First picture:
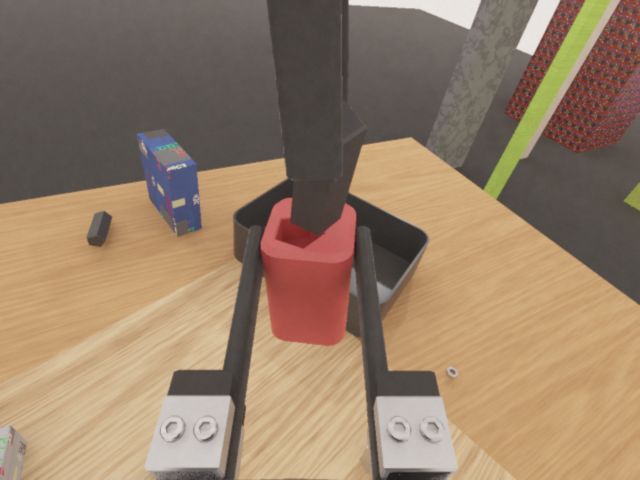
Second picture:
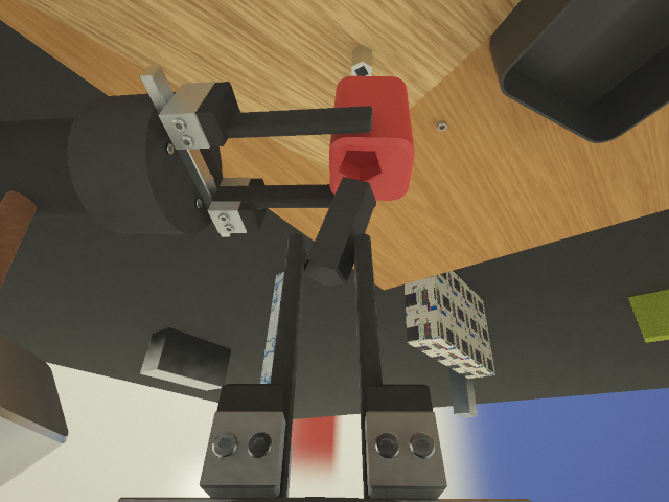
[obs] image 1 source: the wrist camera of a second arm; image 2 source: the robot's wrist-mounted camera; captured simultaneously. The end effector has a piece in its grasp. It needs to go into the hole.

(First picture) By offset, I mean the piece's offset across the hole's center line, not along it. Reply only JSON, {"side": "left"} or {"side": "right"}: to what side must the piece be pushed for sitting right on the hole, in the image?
{"side": "left"}
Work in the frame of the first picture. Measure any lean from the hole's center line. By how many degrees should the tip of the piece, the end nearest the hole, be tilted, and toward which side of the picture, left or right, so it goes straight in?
6° to the right
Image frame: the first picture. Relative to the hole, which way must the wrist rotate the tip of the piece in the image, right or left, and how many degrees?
Right, 6 degrees
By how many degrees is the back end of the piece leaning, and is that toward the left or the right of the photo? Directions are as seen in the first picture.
6°, toward the right.
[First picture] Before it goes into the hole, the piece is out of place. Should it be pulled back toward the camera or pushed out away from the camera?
Pushed out
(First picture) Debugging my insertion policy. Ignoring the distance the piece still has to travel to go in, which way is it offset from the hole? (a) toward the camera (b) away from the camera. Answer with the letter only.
a
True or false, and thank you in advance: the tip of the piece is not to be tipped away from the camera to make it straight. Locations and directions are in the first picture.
True
